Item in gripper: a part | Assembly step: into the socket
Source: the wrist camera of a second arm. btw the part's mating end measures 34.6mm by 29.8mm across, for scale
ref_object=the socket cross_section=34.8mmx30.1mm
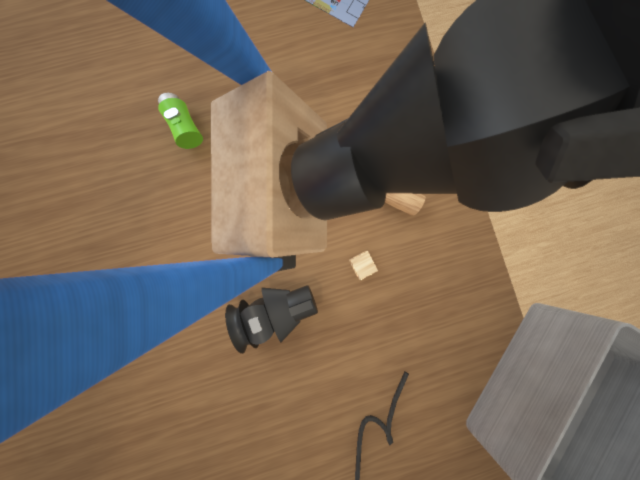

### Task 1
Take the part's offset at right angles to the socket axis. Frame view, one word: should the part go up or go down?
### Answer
up

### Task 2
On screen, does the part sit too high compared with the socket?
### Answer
No

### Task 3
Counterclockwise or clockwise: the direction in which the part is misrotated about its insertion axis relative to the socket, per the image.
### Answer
clockwise

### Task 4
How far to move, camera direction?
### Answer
3.4 mm away from the camera.

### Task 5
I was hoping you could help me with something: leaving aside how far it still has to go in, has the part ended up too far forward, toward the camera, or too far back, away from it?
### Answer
forward

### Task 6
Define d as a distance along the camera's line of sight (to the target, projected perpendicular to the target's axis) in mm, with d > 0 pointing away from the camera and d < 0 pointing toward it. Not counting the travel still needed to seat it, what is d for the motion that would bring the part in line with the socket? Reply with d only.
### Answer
3.4

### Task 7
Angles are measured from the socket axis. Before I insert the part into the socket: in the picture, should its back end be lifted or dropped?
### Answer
Dropped
